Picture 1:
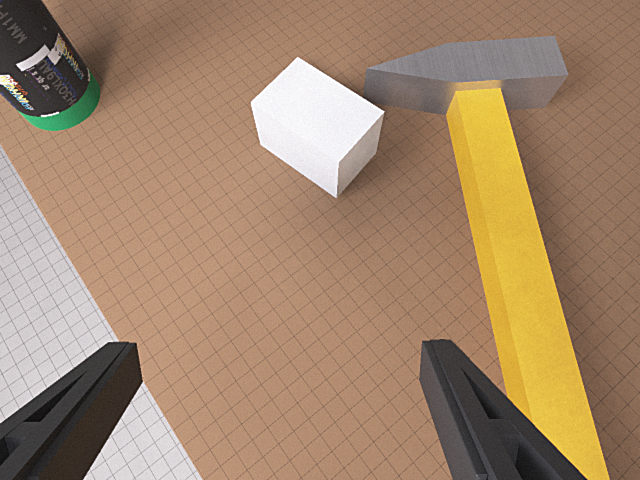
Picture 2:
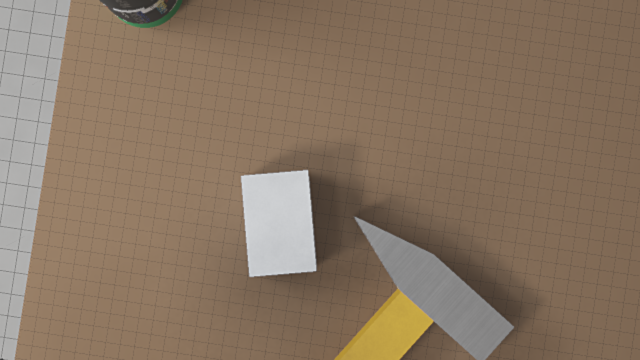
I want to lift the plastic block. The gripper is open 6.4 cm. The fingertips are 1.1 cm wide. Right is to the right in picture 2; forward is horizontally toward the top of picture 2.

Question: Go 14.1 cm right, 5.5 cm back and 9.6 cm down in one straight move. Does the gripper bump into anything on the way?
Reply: No.
